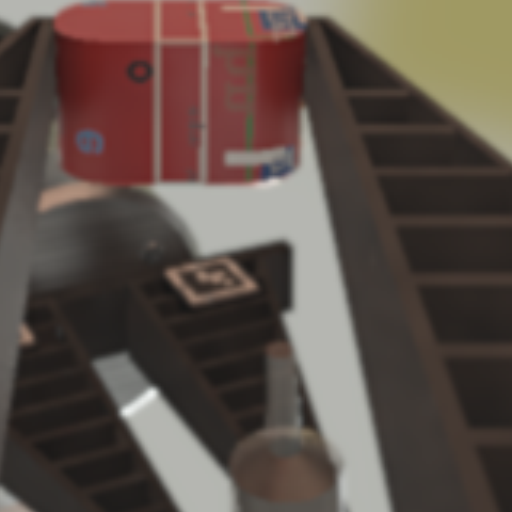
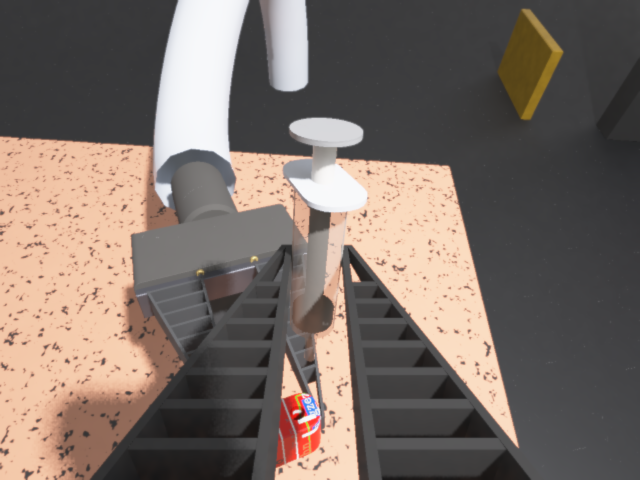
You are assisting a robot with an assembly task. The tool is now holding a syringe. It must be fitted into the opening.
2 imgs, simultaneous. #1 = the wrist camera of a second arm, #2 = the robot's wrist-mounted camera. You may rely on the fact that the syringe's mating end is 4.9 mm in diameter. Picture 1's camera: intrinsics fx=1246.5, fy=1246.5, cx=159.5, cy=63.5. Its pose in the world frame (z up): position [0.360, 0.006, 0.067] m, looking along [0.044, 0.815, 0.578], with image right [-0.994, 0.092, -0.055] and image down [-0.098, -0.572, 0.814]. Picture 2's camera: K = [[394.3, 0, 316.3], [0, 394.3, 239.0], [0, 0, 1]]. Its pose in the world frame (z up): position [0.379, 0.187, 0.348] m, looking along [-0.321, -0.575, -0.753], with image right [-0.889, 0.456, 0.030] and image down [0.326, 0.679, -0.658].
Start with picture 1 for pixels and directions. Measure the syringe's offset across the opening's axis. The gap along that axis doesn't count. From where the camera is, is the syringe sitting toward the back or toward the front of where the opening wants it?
front
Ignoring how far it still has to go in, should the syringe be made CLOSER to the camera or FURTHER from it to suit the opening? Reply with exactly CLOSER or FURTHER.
FURTHER
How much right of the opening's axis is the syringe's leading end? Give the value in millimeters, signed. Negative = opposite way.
7.9
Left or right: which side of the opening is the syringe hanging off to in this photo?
right
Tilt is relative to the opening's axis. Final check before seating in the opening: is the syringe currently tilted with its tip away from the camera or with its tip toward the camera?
It is tilted with its tip 1.9° toward the camera.
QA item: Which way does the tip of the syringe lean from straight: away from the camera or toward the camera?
The tip leans 1.9° toward the camera.
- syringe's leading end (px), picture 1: (280, 350)
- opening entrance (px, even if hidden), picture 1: (228, 156)
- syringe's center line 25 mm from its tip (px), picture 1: (287, 494)
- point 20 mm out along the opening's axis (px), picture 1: (226, 287)
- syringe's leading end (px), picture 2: (309, 357)
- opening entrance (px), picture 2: (297, 412)
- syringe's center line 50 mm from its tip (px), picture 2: (317, 254)
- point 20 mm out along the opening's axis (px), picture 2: (295, 382)
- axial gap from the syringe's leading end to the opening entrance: 28.3 mm
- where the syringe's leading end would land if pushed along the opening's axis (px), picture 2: (311, 400)
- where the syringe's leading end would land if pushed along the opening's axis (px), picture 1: (287, 165)
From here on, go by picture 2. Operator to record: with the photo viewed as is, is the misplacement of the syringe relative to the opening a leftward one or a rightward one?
Rightward
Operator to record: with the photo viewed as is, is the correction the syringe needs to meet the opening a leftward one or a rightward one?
Leftward
